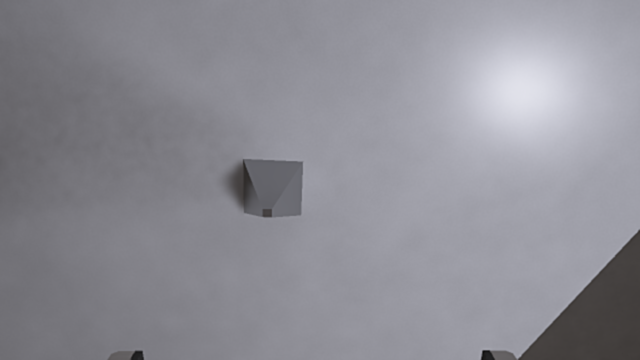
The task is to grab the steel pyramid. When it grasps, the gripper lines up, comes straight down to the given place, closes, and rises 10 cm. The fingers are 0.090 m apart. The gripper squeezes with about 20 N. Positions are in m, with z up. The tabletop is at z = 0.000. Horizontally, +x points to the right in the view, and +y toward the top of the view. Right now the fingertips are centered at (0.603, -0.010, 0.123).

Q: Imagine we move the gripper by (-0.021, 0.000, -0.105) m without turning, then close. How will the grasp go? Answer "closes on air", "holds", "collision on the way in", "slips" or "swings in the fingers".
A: holds

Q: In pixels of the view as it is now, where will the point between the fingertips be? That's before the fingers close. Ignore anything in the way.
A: (271, 199)

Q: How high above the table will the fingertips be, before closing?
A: 0.018 m

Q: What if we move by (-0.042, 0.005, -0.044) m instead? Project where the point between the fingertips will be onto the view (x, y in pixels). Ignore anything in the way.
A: (195, 256)

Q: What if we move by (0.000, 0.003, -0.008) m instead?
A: (313, 329)
